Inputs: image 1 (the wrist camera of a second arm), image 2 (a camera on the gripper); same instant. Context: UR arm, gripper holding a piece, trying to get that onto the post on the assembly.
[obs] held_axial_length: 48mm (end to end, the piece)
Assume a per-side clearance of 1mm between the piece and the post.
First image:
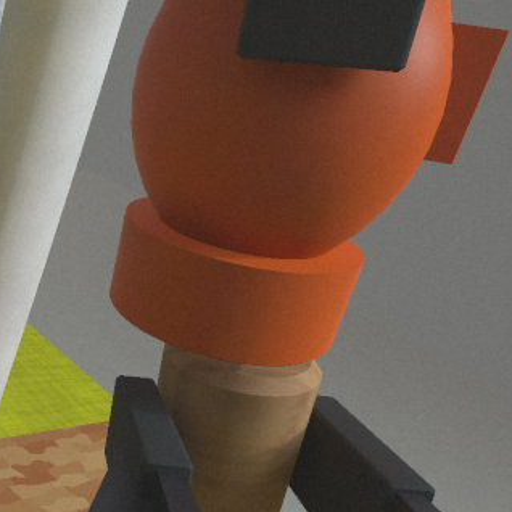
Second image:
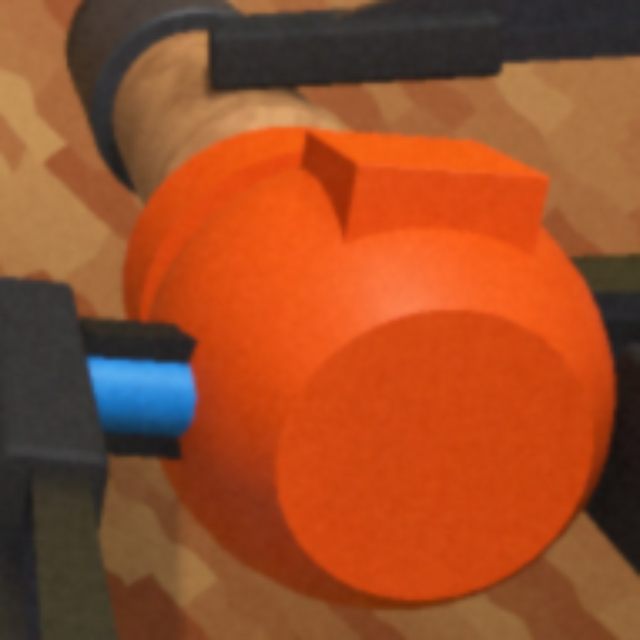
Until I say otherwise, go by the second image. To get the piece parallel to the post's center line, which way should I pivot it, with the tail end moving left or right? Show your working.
Leading end at (277, 279)
30 mm back along its center line: (360, 374)
If it were straight, that would be at (348, 392)
The difference has a component of 10.3 px right
At about 11.41 px/mm, that's 10.3 / 11.41 = 0.9 mm
Its tail end leans asin(0.9 / 30) = 2° that way, so its leading end points left
Answer: left
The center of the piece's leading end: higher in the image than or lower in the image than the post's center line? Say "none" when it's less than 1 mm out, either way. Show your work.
Leading end at (277, 279), post at (268, 218)
Gap along the axis ≈ 5.4 mm
Pushed straight on, it lands at (267, 263)
Its miss has a component of 45.3 px down in the image
Scale that way ≈ 8.51 px/mm
Offset = 45.3 / 8.51 = 5.3 mm
Answer: lower
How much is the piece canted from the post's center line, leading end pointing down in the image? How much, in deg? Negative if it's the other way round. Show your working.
Leading end at (277, 279)
30 mm back along its center line: (360, 374)
If it were straight, that would be at (348, 392)
The difference has a component of 17.6 px up in the image
At about 10.4 px/mm, that's 17.6 / 10.4 = 1.7 mm
Its tail end leans asin(1.7 / 30) = 3° that way, so its leading end points down in the image
Answer: 3
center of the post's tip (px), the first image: (243, 347)
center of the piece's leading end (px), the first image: (217, 312)
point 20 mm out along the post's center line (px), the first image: (274, 222)
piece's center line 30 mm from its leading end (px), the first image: (276, 107)
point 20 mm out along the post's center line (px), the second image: (310, 277)
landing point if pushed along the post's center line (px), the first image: (210, 343)
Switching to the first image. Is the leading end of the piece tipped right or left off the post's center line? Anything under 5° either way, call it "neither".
neither
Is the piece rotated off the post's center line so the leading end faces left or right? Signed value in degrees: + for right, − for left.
-4
